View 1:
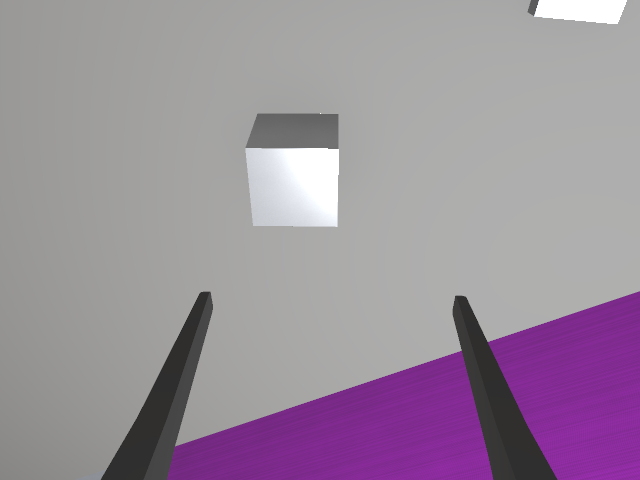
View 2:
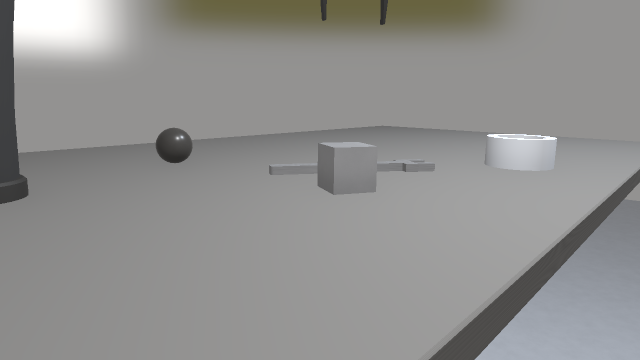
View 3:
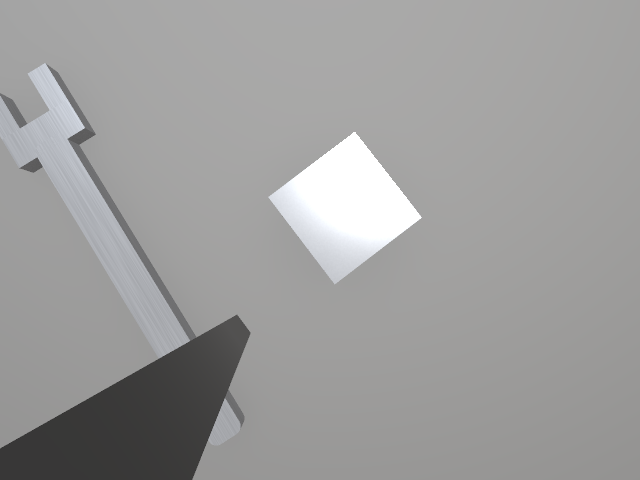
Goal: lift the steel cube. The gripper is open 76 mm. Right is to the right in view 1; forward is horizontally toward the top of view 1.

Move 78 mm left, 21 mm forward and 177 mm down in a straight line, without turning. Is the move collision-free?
Yes
